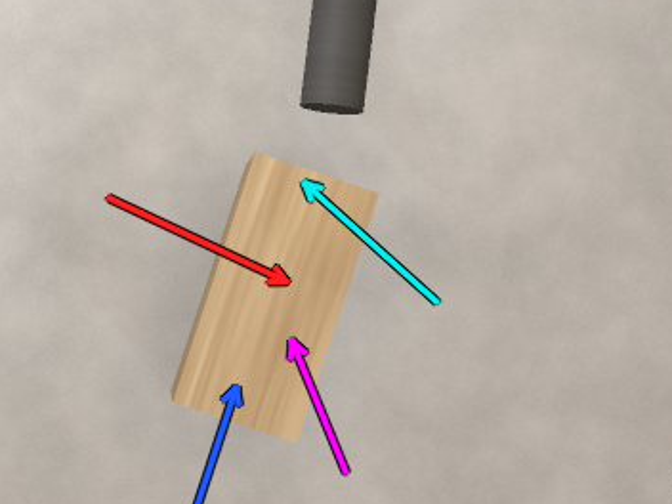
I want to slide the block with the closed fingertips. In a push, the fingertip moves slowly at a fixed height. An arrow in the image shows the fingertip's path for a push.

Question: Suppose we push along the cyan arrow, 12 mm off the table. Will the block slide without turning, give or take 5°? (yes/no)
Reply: no
